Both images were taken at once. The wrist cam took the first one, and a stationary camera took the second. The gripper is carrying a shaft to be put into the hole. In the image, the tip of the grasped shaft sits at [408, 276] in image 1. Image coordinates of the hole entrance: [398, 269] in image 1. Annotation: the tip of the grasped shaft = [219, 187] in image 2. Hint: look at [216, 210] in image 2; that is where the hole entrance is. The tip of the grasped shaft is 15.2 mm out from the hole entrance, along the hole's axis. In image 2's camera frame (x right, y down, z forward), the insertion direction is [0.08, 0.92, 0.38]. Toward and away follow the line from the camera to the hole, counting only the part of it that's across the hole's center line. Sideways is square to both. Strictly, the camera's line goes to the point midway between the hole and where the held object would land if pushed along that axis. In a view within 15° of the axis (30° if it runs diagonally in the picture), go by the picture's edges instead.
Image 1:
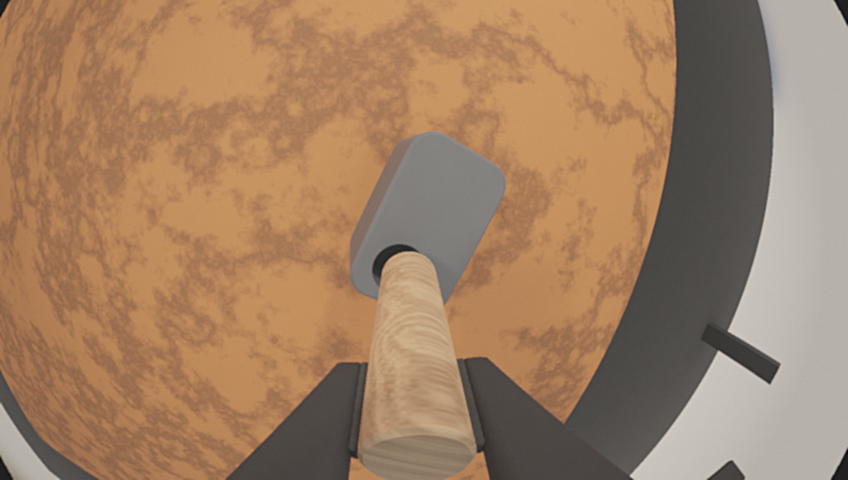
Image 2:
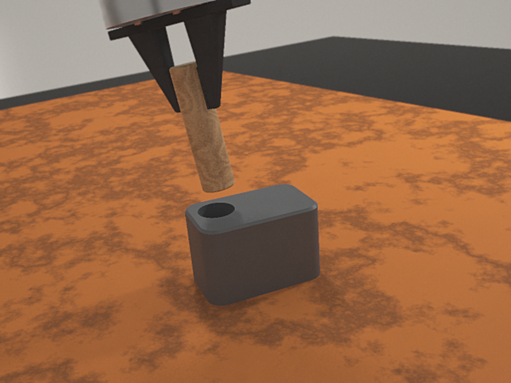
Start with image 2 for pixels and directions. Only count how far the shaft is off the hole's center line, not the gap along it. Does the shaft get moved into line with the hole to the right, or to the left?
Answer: left
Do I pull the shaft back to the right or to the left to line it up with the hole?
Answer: left
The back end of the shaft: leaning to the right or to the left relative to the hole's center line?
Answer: Left
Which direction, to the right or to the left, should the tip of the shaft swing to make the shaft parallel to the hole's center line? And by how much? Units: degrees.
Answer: Left, 8°
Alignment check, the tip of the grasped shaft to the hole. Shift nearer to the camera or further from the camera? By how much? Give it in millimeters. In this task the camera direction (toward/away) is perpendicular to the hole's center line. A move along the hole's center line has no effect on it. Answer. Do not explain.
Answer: Nearer, 1 mm
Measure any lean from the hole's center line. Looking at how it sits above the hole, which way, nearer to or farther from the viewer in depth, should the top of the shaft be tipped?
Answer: Toward the viewer
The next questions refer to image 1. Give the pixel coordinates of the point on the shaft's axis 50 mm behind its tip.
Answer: [412, 361]
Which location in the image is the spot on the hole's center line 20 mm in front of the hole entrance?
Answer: [406, 288]
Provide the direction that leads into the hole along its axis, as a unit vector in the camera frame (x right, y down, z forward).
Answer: [-0.23, -0.26, 0.94]
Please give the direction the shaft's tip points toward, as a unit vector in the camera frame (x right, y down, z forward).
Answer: [-0.06, -0.31, 0.95]
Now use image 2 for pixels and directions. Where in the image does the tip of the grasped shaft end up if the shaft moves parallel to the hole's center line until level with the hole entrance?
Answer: [221, 208]
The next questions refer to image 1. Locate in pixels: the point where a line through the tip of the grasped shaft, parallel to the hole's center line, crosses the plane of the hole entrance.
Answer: [402, 262]
